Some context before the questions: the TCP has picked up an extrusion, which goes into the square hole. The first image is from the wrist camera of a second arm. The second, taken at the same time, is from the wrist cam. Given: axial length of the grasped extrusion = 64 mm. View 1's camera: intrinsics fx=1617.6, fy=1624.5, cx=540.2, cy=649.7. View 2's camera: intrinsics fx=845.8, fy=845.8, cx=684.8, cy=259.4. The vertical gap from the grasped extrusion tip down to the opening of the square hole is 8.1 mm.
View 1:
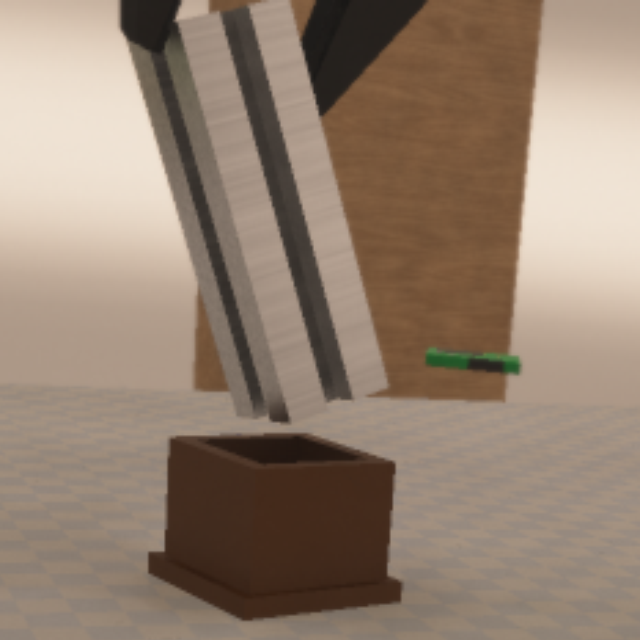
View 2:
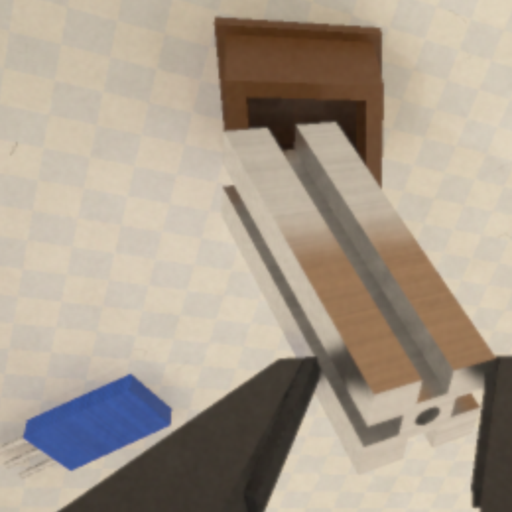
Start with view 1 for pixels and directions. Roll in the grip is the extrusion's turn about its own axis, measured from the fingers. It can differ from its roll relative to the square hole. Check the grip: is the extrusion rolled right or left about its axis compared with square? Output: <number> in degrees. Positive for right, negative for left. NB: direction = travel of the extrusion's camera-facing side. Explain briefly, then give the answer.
Across its leading end, its midline runs from (263, 420) to (359, 384)
Square in the fingers, that would run from (273, 420) to (349, 384)
So it's rolled about 17° left
Final answer: -17

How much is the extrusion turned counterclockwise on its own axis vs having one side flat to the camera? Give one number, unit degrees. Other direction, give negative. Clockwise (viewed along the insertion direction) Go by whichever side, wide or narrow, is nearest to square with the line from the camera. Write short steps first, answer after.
Across its leading end, its midline runs from (263, 420) to (359, 384)
Square to the camera, that would run from (256, 416) to (367, 387)
So it's rolled about 27° counterclockwise
Final answer: 27

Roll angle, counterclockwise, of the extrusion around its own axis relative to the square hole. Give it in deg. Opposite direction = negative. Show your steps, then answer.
Across its leading end, its midline runs from (263, 420) to (359, 384)
Matched to the square hole, that would run from (265, 420) to (357, 384)
So it's rolled about 4° clockwise
Final answer: -4

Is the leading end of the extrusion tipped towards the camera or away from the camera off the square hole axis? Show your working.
If it were straight, the extrusion would be seen about 82° from end-on
It's seen about 79° from end-on
Its back end leans 82 - 79 = 3° towards the camera, so its leading end points away from the camera
Final answer: Away
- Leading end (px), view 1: (312, 402)
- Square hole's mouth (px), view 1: (282, 449)
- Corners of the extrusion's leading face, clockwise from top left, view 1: (237, 416), (331, 382), (389, 387), (291, 424)
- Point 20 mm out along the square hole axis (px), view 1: (288, 333)
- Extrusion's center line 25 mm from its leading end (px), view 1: (273, 259)
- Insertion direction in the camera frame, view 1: [-0.10, 0.95, 0.28]
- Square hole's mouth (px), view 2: (309, 146)
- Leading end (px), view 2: (278, 169)
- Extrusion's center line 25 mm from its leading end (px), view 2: (329, 253)
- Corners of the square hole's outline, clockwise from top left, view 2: (246, 96), (366, 100), (365, 191), (253, 192)
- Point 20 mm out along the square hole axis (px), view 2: (315, 200)
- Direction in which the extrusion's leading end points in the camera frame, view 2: [-0.59, -0.66, 0.47]
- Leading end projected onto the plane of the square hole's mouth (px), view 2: (277, 148)
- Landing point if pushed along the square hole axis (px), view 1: (309, 448)

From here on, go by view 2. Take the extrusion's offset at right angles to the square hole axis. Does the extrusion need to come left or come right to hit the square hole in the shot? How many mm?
Right, 5.9 mm

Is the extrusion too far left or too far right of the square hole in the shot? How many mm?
Left, 5.9 mm
